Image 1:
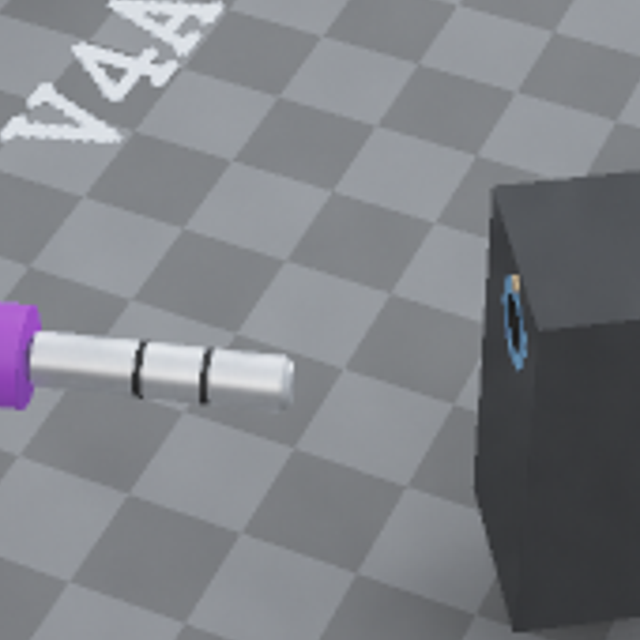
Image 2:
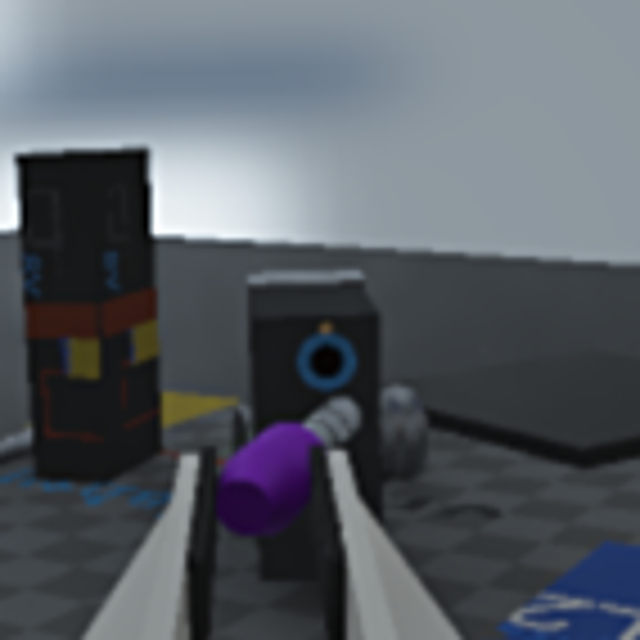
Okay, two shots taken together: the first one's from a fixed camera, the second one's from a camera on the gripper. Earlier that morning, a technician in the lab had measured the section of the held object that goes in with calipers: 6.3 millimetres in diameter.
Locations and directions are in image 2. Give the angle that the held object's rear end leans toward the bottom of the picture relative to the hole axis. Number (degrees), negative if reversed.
1
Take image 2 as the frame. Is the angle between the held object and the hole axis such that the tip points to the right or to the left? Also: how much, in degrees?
18° right
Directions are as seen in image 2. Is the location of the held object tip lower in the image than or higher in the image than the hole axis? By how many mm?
4 mm lower
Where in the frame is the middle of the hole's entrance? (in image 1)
[514, 323]
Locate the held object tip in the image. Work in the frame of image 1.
[292, 385]
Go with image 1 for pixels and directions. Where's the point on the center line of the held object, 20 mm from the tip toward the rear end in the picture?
[116, 366]
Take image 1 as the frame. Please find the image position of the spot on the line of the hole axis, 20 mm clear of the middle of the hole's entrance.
[337, 343]
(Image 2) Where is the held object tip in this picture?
[342, 415]
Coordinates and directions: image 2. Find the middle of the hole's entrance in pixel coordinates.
[326, 361]
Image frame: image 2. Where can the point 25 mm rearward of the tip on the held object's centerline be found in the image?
[300, 453]
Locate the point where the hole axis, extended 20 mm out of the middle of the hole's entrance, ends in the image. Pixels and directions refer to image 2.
[333, 382]
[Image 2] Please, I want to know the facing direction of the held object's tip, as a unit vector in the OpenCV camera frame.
[0.33, -0.20, 0.92]
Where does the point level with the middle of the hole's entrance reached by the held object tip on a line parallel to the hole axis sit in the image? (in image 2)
[333, 385]
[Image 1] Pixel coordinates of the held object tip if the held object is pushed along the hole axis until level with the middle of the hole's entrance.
[514, 359]
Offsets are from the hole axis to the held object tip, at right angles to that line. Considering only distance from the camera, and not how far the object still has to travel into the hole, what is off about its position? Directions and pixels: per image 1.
It is too far from the camera
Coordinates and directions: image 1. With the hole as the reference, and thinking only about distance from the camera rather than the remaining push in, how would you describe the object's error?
Further from the camera than the target
